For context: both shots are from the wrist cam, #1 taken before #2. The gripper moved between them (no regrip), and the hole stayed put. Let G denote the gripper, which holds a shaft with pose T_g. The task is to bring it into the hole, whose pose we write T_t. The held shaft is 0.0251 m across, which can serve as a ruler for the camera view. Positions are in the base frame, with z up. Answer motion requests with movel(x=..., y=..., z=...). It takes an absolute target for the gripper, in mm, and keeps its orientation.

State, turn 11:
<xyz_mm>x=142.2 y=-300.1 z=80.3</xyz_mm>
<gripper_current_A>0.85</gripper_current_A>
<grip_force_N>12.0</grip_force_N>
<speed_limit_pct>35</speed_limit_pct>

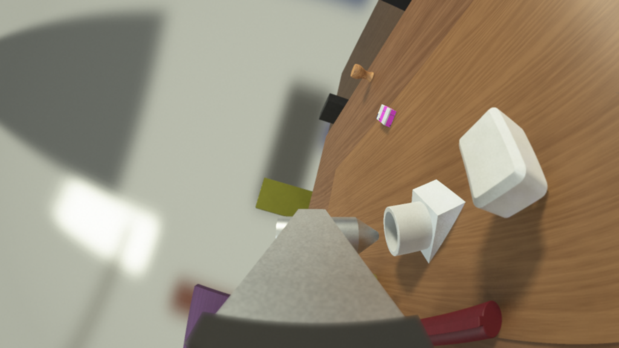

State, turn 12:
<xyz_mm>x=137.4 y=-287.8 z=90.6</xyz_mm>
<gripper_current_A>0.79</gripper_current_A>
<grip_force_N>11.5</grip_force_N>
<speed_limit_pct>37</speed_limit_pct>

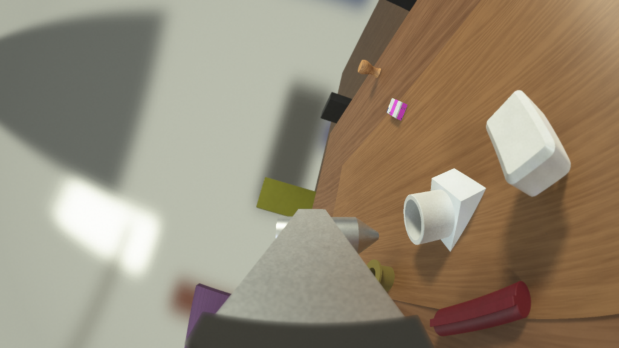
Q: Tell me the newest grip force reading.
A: 11.5 N
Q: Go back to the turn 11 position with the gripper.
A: movel(x=142.2, y=-300.1, z=80.3)
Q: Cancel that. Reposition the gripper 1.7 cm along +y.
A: movel(x=137.4, y=-270.8, z=90.6)
